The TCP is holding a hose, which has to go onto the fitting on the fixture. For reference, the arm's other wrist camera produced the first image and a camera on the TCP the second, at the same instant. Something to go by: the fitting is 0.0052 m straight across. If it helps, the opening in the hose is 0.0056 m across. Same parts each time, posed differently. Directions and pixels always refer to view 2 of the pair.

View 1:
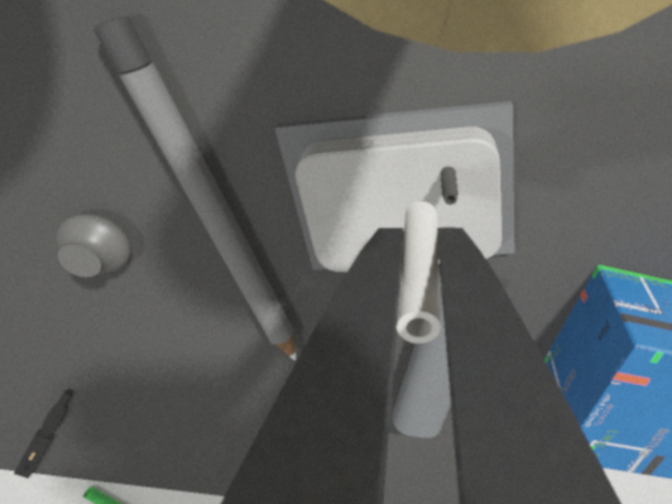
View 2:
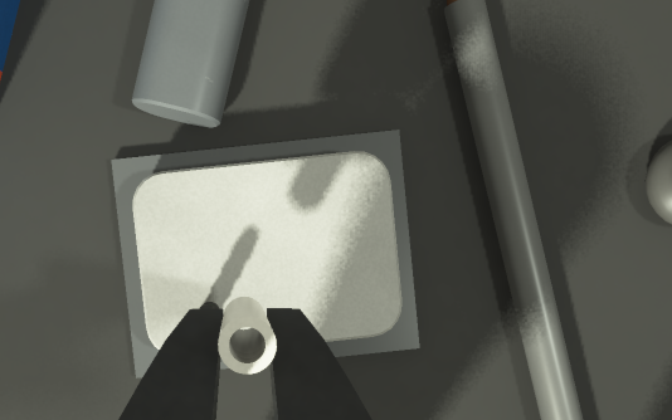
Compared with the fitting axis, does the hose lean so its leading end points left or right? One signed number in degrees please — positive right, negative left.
-1
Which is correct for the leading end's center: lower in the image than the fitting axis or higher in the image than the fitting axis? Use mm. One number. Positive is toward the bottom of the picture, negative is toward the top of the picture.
-0.8
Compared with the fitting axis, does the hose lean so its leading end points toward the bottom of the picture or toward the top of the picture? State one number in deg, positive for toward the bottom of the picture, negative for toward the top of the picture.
-1
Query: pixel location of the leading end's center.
(244, 317)
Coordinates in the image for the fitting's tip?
(206, 317)
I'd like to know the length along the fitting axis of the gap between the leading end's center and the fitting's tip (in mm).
7.4 mm

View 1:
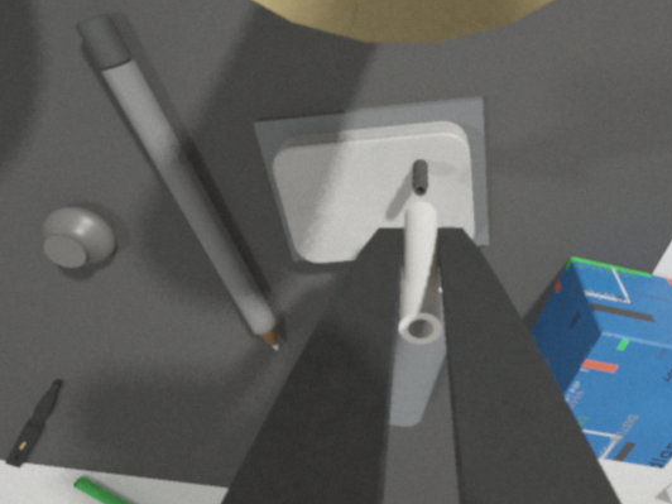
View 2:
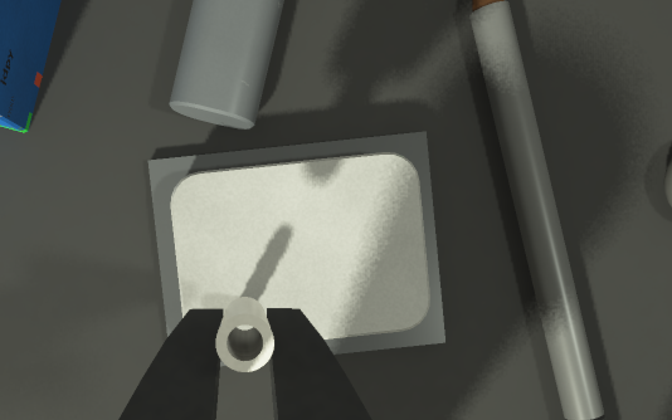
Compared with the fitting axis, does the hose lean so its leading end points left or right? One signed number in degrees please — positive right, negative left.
0
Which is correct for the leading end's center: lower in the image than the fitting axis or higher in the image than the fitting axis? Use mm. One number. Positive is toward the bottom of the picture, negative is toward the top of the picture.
0.0
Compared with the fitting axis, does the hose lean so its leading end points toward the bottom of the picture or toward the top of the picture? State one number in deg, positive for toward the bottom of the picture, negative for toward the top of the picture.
0
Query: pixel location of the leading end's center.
(244, 317)
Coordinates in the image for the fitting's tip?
(244, 312)
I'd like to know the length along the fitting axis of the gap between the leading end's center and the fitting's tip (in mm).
13.7 mm

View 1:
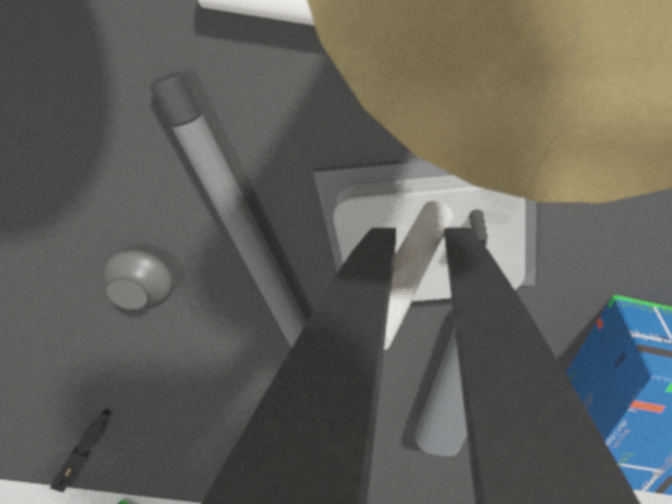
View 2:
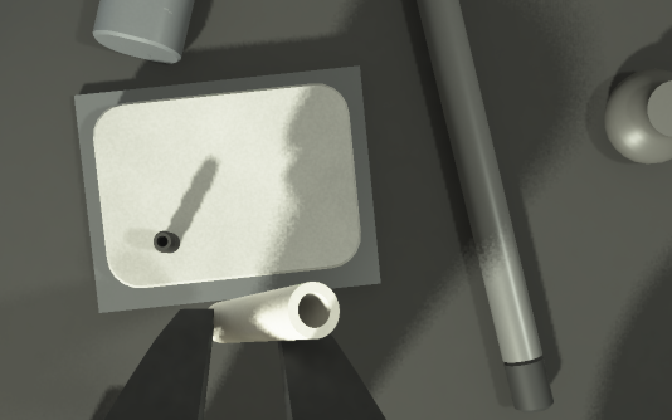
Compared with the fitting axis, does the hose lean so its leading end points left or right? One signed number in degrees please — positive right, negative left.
-21
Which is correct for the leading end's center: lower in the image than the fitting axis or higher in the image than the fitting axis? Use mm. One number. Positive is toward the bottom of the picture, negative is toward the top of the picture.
17.8
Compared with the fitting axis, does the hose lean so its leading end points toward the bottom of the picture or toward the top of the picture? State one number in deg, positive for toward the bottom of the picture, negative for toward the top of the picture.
8
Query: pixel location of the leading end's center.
(222, 322)
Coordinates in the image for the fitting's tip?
(162, 241)
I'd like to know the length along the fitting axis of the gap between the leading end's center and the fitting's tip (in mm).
10.4 mm

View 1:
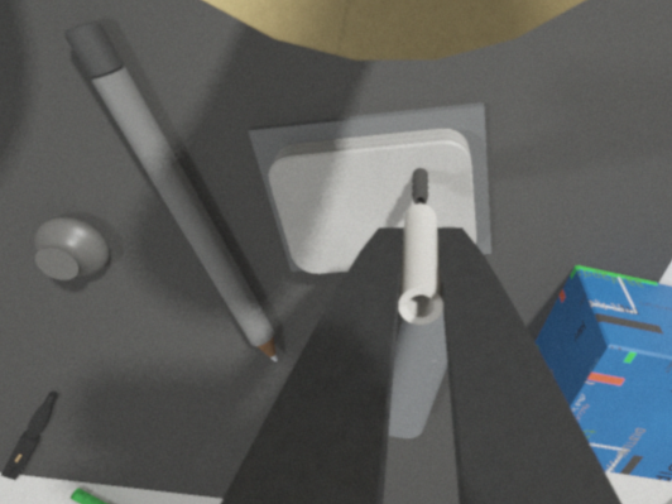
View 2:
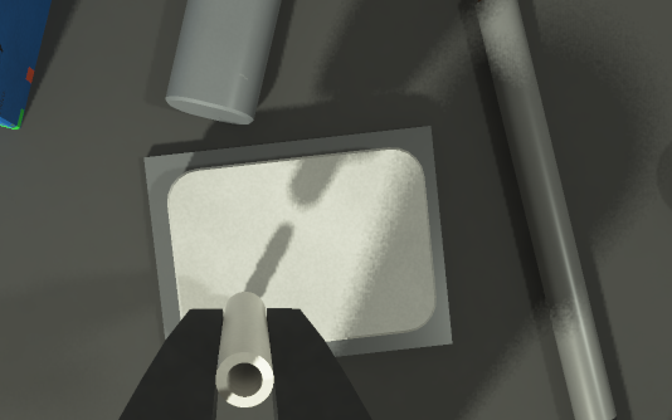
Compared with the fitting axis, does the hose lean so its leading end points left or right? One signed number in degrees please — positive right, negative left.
0
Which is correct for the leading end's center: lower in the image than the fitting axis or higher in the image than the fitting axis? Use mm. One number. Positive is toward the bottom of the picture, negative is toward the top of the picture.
-1.2
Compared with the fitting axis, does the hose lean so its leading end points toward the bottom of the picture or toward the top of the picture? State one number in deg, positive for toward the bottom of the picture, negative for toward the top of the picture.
-9
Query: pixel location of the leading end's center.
(245, 311)
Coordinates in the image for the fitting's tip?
(244, 313)
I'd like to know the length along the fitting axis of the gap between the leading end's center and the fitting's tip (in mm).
7.8 mm

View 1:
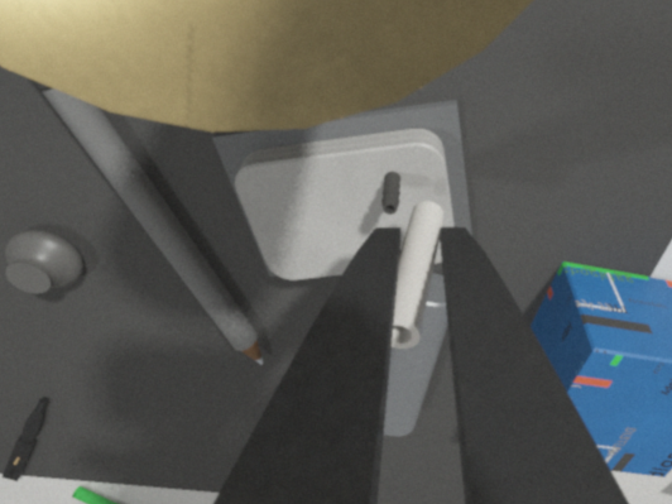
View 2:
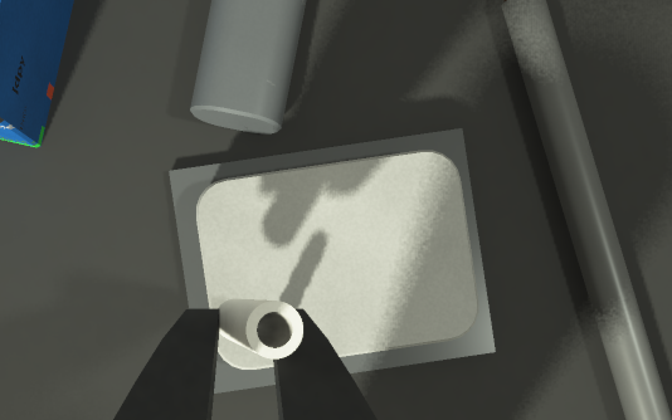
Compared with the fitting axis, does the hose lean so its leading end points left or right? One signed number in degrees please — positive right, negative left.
-9
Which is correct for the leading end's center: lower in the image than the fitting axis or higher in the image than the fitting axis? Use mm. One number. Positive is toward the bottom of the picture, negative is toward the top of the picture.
-1.2
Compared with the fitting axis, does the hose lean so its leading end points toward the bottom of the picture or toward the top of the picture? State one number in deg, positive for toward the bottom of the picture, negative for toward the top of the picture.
0
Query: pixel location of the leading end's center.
(235, 319)
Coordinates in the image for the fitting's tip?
(283, 324)
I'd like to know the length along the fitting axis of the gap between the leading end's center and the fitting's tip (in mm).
0.8 mm

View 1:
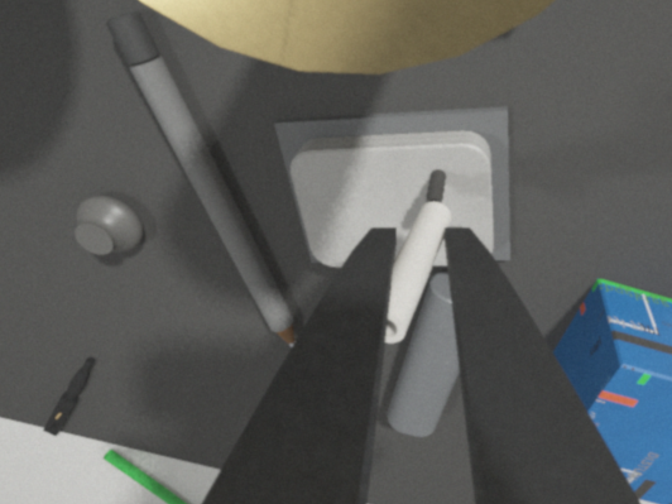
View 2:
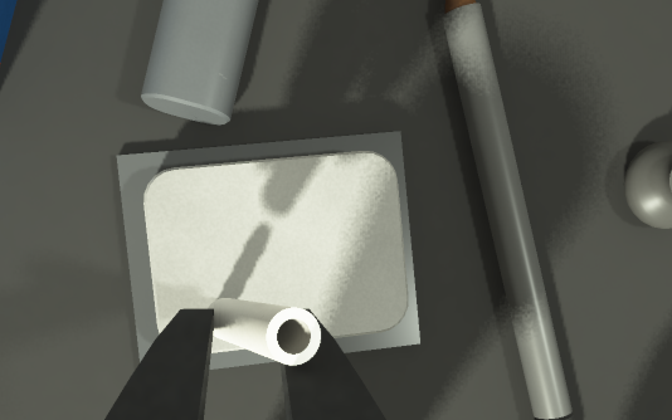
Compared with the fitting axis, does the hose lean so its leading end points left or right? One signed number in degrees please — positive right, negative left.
-9
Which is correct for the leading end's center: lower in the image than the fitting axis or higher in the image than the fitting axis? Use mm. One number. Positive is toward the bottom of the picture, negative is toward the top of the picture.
0.4
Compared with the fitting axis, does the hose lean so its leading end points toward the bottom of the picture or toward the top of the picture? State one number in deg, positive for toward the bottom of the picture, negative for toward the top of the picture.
1
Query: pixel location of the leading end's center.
(224, 318)
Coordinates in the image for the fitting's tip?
(227, 314)
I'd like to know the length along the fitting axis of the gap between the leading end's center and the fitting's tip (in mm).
6.8 mm
